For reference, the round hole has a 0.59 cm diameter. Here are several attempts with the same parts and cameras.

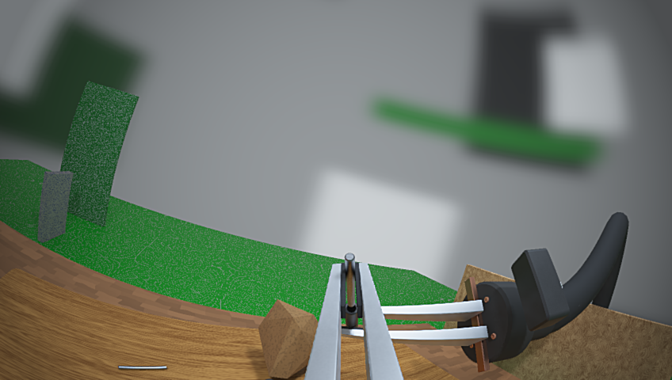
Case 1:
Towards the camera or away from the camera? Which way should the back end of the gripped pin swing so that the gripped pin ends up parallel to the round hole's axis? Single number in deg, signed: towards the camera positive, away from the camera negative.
0
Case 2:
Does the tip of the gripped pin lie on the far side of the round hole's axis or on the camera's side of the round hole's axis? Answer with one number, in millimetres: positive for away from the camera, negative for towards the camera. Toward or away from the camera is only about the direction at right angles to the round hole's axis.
0
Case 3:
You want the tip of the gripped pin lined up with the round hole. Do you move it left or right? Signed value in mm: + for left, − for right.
0
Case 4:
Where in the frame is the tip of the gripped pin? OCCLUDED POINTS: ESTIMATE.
(351, 303)

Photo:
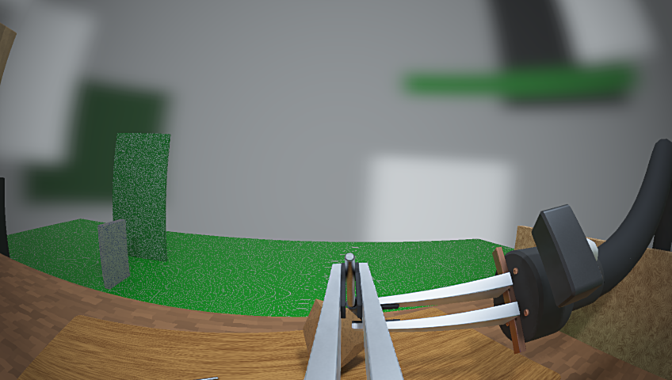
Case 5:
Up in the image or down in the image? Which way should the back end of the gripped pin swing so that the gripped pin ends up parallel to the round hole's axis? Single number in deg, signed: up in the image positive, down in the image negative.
-2
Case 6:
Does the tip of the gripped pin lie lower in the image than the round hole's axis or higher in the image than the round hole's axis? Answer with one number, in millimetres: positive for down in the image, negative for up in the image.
2
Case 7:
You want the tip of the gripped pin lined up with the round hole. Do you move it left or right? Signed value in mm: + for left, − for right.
0
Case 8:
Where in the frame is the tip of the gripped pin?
(351, 303)

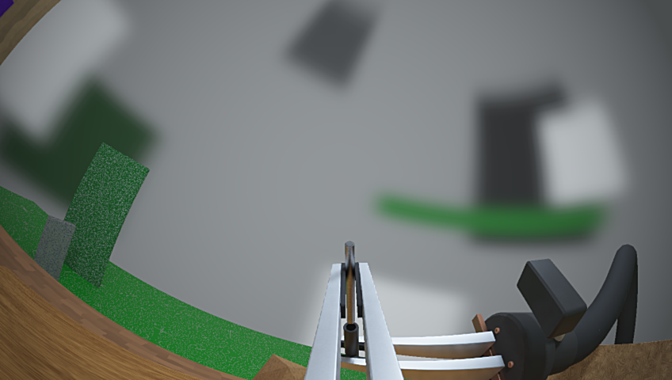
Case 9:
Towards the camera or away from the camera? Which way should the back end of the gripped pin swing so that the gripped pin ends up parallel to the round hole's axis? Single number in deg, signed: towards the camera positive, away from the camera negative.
0
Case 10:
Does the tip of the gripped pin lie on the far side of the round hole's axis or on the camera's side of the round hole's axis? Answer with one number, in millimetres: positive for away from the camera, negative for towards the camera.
-1
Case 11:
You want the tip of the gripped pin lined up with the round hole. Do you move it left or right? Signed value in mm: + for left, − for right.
0
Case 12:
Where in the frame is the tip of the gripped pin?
(350, 321)

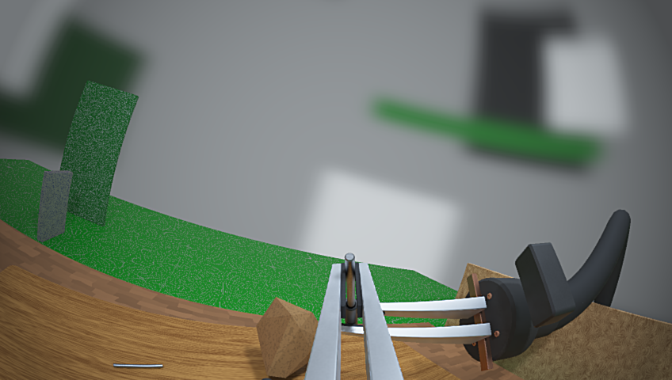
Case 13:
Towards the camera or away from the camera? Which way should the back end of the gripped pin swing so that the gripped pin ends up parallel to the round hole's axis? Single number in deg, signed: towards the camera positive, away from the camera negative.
0
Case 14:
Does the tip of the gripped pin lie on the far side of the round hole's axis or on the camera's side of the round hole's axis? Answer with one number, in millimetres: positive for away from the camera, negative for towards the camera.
0
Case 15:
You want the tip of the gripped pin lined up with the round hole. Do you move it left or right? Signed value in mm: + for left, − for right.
0
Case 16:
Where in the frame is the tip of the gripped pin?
(351, 303)

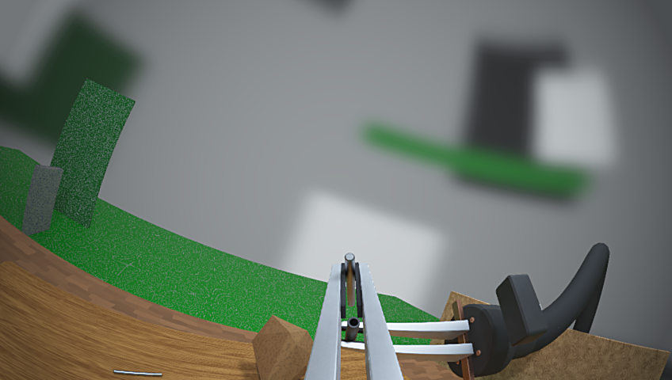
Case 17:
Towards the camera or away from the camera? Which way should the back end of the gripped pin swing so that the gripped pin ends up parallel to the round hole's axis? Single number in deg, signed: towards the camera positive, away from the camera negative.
-6
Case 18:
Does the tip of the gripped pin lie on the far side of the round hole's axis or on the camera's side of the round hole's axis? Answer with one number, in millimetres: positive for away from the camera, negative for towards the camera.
-1
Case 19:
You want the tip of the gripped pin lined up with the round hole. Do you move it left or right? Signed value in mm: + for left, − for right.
-4
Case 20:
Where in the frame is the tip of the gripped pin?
(351, 303)

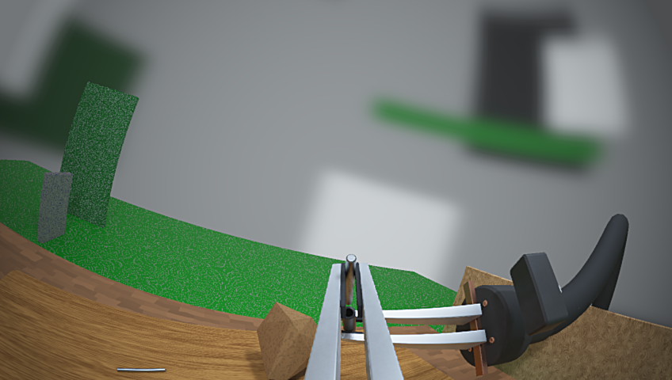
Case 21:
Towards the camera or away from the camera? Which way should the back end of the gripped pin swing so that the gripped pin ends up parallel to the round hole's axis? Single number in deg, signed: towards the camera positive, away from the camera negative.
-2
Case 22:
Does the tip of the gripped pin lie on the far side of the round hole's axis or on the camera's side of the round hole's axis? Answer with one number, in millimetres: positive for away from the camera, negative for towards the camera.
4
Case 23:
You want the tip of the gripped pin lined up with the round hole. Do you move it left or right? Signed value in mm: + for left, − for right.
0
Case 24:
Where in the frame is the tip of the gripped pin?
(348, 301)
